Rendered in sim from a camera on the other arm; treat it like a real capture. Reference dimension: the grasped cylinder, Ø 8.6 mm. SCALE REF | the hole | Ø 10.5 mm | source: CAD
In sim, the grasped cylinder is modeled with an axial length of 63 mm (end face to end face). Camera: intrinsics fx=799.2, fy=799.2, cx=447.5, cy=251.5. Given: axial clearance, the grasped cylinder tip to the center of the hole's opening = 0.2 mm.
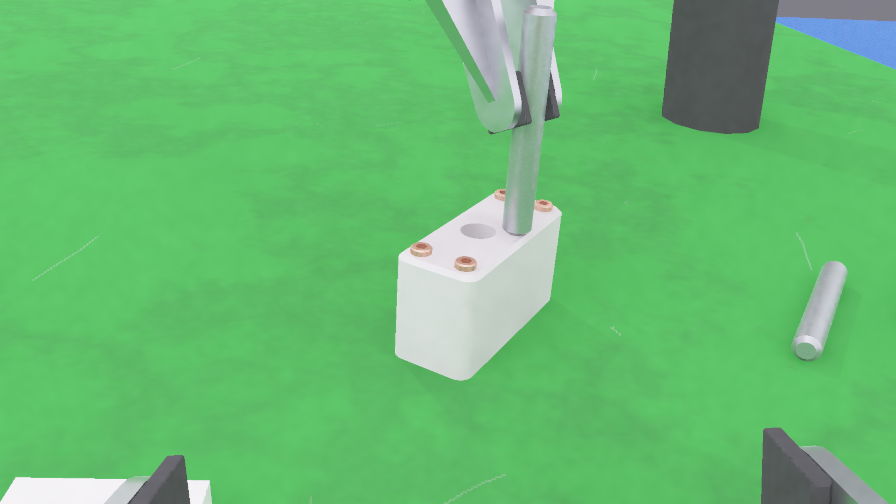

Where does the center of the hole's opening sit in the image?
(478, 230)
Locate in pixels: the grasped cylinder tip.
(516, 232)
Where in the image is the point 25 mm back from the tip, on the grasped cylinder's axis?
(525, 150)
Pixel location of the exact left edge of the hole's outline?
(460, 229)
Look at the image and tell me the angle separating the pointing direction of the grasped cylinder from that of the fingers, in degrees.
27
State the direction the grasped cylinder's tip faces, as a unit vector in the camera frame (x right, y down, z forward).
[-0.06, 0.89, 0.45]
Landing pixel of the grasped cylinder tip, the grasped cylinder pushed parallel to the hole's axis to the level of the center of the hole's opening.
(516, 232)
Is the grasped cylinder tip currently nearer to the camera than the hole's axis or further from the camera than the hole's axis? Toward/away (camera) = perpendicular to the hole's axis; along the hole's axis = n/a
further
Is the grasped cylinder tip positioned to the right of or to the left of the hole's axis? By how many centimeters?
1.10 cm right
